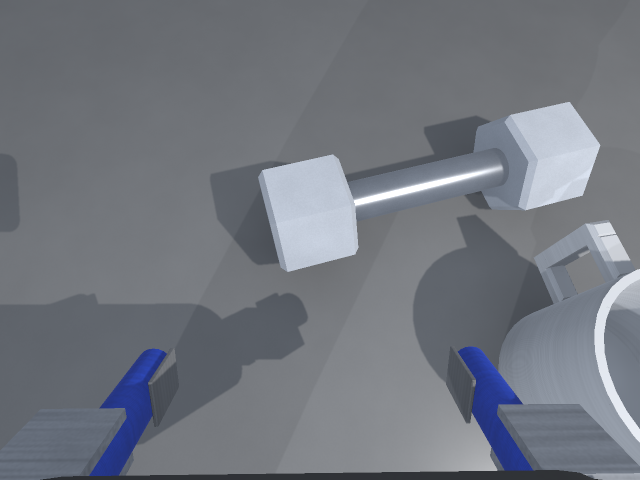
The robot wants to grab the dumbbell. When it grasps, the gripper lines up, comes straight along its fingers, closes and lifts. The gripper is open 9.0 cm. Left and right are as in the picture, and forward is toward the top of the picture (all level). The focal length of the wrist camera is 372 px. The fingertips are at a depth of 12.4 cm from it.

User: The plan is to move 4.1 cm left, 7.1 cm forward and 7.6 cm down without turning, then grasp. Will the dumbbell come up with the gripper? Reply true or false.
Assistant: false

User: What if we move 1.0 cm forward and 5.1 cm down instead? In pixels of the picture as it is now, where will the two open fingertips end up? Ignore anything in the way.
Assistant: (216, 354) and (409, 352)

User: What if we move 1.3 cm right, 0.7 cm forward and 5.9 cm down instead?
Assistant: (246, 362) and (431, 361)
